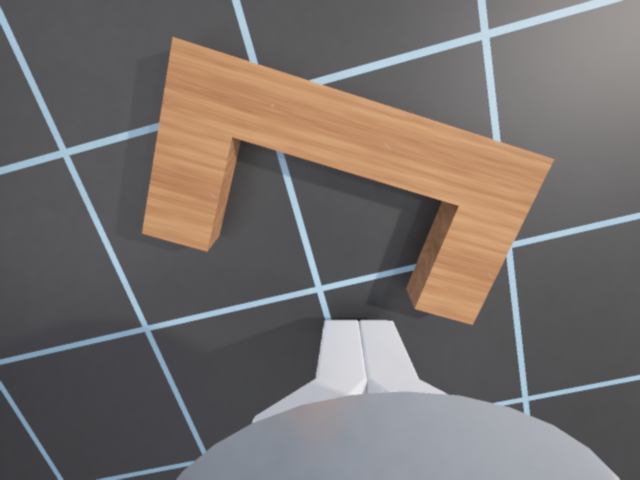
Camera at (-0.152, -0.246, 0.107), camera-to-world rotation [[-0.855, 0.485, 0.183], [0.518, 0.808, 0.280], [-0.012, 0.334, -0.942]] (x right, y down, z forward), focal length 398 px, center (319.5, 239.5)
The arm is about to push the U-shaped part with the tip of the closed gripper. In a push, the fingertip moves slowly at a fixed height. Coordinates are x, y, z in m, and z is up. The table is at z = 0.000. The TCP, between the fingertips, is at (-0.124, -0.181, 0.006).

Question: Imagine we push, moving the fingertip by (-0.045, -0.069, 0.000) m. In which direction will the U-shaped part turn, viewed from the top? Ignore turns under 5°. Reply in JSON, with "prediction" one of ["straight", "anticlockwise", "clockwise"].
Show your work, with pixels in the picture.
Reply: The push goes from (357, 352) to (381, 46).
In the picture, it goes mostly up.
The center of mass is at (346, 171).
The push's line passes right of the center of mass.
Pushing up, right of the center of mass, turns it counterclockwise.
Answer: {"prediction": "anticlockwise"}

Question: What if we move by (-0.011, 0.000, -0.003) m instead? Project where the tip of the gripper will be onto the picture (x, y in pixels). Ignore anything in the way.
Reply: (388, 330)

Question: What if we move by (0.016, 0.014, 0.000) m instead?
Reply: (334, 407)
